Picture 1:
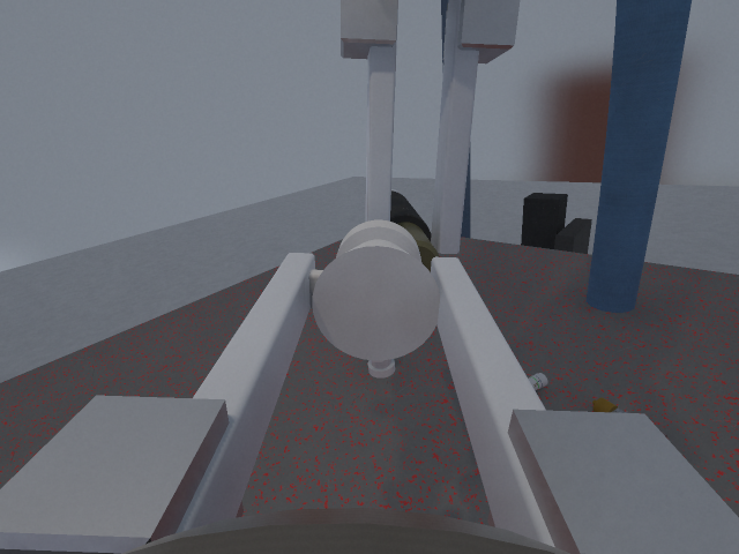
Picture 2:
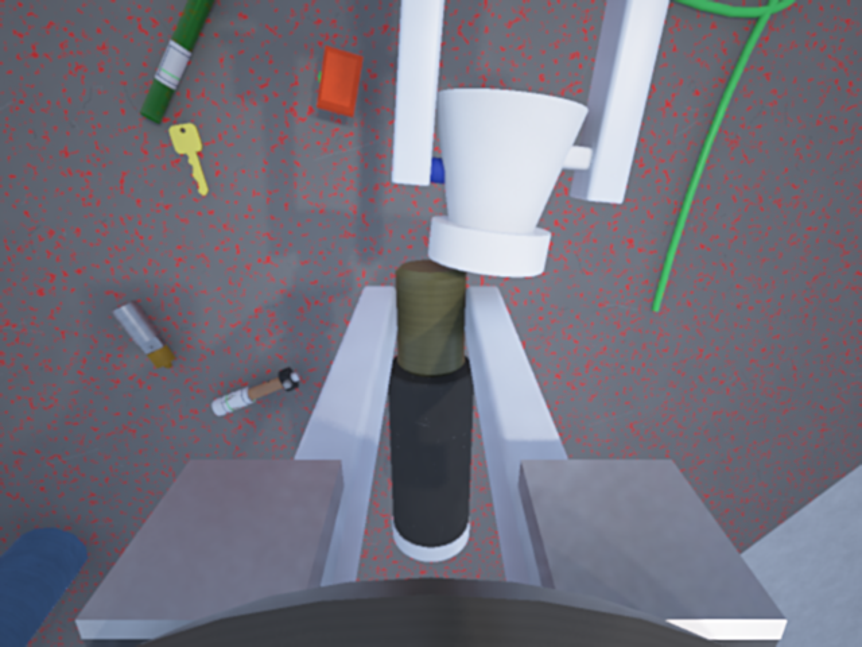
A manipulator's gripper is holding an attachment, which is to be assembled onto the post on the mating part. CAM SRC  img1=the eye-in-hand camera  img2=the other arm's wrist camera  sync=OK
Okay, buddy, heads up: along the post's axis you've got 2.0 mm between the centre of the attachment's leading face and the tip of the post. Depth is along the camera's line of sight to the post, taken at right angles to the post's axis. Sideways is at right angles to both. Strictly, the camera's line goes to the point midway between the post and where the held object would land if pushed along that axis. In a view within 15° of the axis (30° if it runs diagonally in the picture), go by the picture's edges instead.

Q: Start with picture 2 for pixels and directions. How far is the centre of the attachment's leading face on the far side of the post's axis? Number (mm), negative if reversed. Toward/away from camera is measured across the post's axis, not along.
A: -2.8
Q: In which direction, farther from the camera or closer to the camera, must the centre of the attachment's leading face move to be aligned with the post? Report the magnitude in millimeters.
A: 2.8 mm farther
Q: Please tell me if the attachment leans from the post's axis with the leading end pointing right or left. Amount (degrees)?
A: 6.3° left
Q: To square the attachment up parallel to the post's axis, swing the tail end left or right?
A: left
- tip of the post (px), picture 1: [415, 266]
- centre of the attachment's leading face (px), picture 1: [378, 259]
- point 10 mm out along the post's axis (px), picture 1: [419, 275]
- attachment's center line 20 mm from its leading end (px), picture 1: [377, 278]
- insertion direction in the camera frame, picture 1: [-0.07, -0.39, 0.92]
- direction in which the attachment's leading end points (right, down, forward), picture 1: [0.04, -0.39, 0.92]
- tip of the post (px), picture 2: [431, 265]
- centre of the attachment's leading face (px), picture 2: [485, 261]
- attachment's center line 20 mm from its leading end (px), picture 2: [495, 192]
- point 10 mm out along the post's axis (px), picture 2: [431, 233]
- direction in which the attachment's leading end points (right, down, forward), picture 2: [-0.11, 0.93, 0.34]
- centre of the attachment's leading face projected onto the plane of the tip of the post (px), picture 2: [484, 268]
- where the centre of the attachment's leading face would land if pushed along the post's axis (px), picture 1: [378, 258]
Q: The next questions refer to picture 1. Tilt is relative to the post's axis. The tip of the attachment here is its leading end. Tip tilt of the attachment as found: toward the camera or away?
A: As found, the tip is tilted 2.5° away from the camera.
